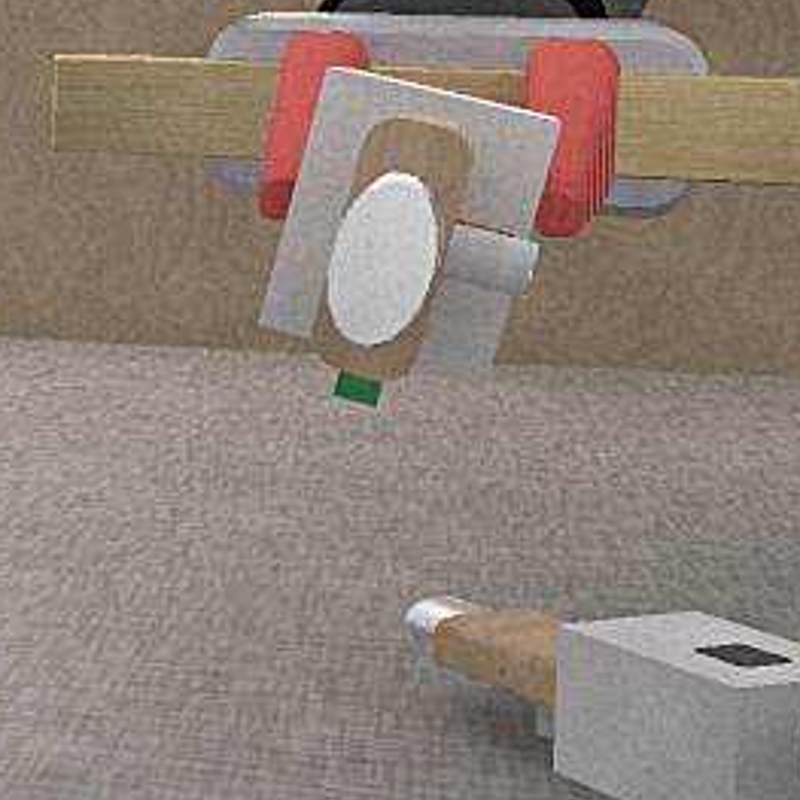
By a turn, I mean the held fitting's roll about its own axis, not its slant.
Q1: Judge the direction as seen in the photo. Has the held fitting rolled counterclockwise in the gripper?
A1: No
